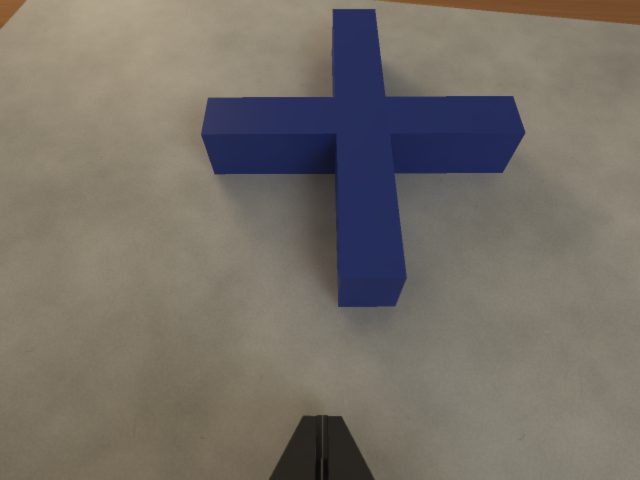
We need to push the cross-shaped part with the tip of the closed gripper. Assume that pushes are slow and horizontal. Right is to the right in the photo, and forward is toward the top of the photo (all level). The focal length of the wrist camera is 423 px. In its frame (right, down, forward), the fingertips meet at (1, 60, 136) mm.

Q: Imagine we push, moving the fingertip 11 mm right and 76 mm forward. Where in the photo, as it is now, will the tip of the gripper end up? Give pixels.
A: (349, 224)

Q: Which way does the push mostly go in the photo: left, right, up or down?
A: up

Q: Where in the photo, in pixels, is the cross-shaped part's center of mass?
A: (359, 136)

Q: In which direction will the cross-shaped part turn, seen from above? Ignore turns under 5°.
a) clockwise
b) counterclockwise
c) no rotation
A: c

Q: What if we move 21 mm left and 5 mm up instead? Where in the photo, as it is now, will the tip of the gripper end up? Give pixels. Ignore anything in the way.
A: (254, 423)

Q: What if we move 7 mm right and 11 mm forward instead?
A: (344, 389)

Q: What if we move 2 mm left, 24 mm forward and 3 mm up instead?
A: (316, 346)

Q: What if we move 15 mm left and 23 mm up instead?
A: (267, 414)
